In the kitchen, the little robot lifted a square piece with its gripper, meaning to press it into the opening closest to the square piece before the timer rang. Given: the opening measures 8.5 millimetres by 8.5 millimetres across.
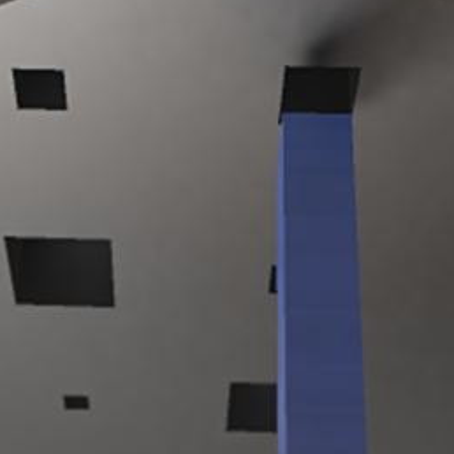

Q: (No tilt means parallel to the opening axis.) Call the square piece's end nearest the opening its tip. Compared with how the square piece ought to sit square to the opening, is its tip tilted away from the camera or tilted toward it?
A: Away from the camera
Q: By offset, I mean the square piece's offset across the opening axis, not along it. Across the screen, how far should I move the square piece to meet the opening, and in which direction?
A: 0.6 mm to the right
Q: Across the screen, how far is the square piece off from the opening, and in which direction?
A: 0.6 mm to the left
